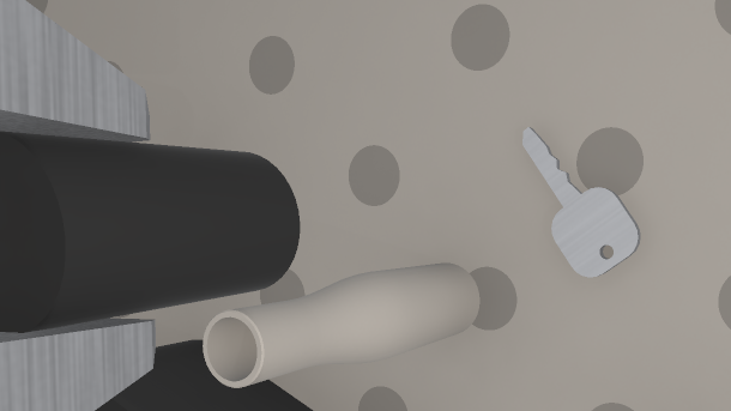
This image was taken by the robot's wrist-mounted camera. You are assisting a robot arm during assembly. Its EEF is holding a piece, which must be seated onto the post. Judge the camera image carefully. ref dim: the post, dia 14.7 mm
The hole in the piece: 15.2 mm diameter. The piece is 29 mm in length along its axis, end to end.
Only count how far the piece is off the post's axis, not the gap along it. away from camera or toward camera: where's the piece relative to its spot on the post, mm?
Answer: toward camera, 26.5 mm
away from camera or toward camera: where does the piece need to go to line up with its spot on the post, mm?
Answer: away from camera, 26.5 mm
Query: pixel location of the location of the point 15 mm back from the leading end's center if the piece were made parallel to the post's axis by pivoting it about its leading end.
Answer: (140, 221)
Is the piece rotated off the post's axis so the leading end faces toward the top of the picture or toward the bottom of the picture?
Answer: Up
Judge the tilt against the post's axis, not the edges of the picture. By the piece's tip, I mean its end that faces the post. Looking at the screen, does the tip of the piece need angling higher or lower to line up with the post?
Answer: Lower
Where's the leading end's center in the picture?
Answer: (245, 222)
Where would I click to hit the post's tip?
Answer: (231, 349)
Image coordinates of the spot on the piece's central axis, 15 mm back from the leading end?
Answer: (140, 227)
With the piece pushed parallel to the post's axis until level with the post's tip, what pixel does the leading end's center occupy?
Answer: (333, 222)
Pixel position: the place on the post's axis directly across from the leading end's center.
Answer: (132, 372)
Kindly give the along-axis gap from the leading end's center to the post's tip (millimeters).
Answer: 18.2
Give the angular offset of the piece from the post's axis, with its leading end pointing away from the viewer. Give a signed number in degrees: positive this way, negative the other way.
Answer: 0
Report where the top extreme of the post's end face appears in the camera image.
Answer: (226, 310)
